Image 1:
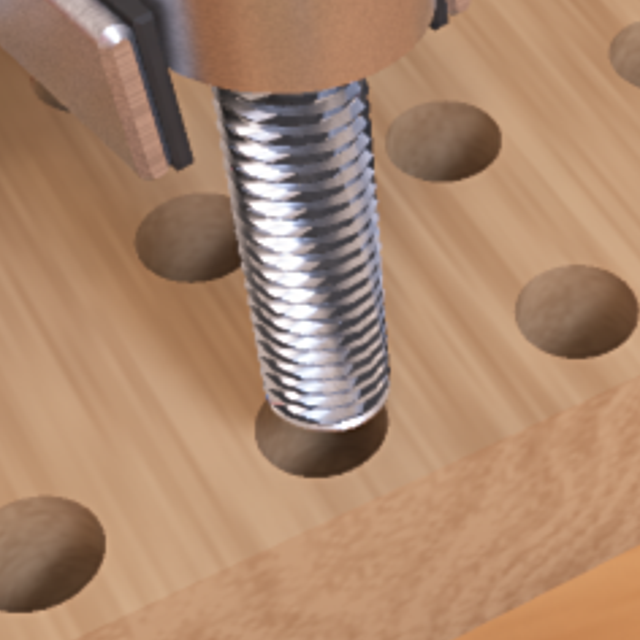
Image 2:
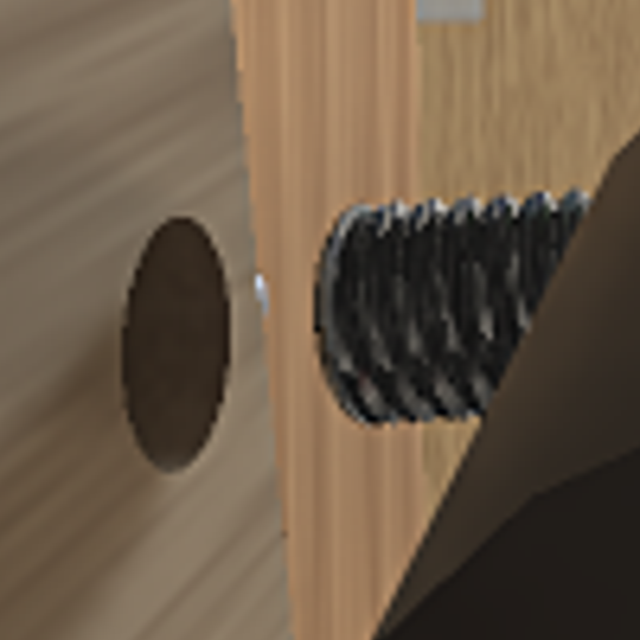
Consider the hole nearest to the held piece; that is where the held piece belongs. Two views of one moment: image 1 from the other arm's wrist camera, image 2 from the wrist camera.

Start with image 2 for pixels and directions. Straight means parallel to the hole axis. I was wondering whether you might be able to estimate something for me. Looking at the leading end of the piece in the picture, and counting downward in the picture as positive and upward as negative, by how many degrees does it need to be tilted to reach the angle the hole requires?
-4°
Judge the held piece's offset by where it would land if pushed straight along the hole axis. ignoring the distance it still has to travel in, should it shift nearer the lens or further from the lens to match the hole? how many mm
nearer the lens, 3.1 mm
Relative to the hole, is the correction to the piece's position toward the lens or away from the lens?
Toward the lens
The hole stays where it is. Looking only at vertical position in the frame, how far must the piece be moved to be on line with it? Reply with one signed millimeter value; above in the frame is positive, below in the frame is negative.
-2.0 mm
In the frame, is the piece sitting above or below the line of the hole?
Above
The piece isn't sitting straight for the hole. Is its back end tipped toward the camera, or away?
Toward
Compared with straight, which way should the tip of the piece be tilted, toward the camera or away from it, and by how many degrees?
Toward the camera, 3°
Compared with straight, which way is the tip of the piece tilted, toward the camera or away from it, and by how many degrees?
Away from the camera, 3°
